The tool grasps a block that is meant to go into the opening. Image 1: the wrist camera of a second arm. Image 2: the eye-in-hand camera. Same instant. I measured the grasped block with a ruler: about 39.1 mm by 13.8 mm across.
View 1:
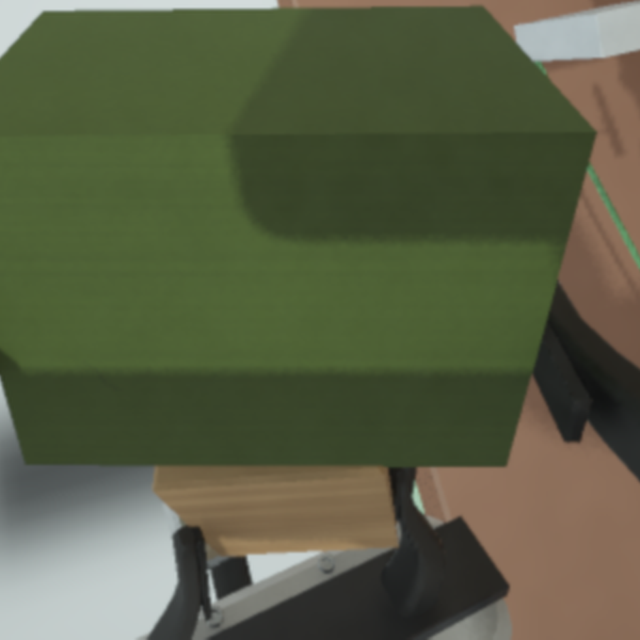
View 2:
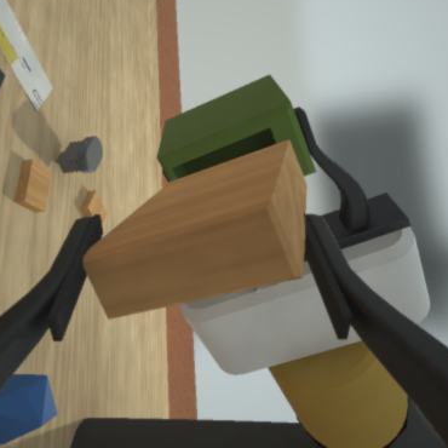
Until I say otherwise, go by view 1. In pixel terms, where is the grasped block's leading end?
(263, 438)

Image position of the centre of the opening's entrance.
(286, 351)

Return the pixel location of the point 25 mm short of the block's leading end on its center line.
(287, 482)

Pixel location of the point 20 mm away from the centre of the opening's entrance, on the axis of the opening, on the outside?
(285, 443)

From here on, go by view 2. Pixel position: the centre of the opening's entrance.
(227, 164)

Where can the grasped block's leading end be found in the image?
(234, 182)

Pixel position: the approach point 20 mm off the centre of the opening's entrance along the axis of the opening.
(231, 191)

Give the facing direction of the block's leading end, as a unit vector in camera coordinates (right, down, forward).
[0.30, -0.23, 0.93]

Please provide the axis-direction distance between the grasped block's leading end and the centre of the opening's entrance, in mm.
29

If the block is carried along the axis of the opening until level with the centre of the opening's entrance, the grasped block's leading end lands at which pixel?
(227, 143)

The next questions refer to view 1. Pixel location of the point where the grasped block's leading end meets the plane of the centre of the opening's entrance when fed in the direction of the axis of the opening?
(261, 311)

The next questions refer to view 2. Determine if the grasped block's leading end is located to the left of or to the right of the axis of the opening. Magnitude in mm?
2 mm right

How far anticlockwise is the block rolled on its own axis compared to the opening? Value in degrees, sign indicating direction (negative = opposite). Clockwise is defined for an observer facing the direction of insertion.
1

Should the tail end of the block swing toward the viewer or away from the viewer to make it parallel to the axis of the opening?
away

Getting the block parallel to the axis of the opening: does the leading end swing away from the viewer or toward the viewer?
toward

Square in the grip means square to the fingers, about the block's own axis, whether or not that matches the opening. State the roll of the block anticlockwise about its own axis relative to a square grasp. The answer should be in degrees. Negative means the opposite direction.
23

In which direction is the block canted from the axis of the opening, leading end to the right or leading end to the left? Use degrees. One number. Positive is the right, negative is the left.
14

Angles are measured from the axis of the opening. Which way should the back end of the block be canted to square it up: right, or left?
It should be canted right.

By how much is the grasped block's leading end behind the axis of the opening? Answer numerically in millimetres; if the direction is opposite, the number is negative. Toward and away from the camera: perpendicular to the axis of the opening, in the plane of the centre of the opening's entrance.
-8

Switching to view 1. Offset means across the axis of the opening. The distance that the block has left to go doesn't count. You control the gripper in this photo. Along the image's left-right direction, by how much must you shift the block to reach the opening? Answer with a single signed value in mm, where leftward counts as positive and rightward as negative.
-4 mm
